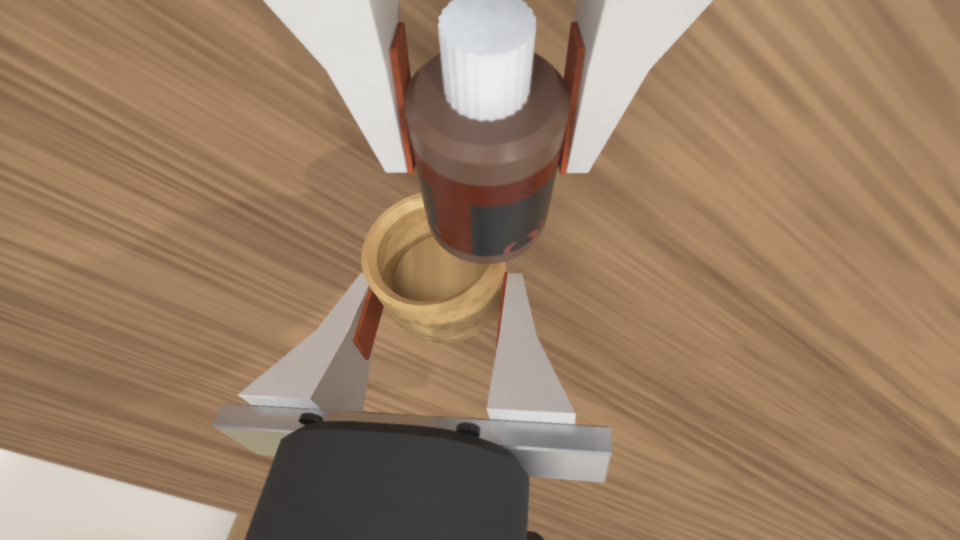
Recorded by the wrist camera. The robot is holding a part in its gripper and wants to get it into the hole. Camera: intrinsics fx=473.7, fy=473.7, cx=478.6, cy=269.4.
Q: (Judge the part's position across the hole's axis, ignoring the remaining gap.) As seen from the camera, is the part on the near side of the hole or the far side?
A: near
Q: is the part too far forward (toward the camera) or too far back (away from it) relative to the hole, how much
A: too far forward, 6.3 mm
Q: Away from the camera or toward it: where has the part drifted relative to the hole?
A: Toward it
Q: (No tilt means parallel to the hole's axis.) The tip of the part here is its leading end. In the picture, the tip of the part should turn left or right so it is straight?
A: right
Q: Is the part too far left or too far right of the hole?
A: right
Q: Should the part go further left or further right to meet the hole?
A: left
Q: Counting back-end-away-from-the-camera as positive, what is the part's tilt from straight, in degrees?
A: -5 degrees
